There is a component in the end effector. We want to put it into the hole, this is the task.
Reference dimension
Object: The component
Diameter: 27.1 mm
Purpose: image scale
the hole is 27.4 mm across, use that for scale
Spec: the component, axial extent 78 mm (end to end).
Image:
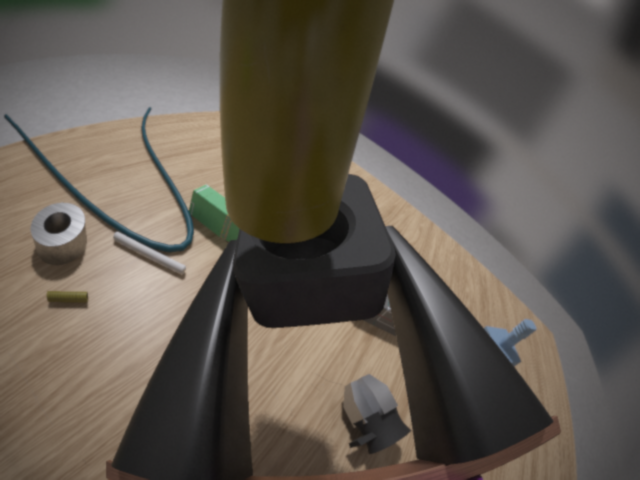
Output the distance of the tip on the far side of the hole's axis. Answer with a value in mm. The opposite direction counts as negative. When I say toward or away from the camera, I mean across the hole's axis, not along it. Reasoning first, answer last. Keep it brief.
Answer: Tip at (282, 199), hole at (302, 221)
Gap along the axis ≈ 14.1 mm
Pushed straight in, it lands at (289, 243)
Its miss has a component of 19.8 px to the near side
Scale that way ≈ 2.27 px/mm
Offset = 19.8 / 2.27 = 8.7 mm
Final answer: -8.7
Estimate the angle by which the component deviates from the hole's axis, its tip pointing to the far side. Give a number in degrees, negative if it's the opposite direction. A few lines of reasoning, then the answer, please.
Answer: If it were straight, the component would be seen about 57° from end-on
It's seen about 50° from end-on
Its tail end leans 57 - 50 = 7° to the near side, so its tip points to the far side
Final answer: 7
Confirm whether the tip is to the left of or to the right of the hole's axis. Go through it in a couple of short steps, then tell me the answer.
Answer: Tip at (282, 199), hole at (302, 221)
Gap along the axis ≈ 14.1 mm
Pushed straight in, it lands at (289, 243)
Its miss has a component of 16.0 px left
Scale that way ≈ 3.54 px/mm
Offset = 16.0 / 3.54 = 4.5 mm
Final answer: Left
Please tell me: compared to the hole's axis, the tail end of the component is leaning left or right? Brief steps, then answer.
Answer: Tip at (282, 199)
30 mm back along its center line: (296, 74)
If it were straight, that would be at (264, 72)
The difference has a component of 30.7 px right
At about 5.45 px/mm, that's 30.7 / 5.45 = 5.6 mm
Its tail end leans asin(5.6 / 30) = 11° that way, so its tip points left
Final answer: Right
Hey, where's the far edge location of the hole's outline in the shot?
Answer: (298, 196)
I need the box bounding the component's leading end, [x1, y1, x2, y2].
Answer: [225, 168, 338, 242]
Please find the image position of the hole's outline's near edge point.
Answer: (308, 253)
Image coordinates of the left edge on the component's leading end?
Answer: (225, 200)
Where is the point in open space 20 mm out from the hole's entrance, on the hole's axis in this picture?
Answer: (295, 159)
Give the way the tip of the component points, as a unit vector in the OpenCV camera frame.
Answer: [-0.16, 0.66, 0.73]
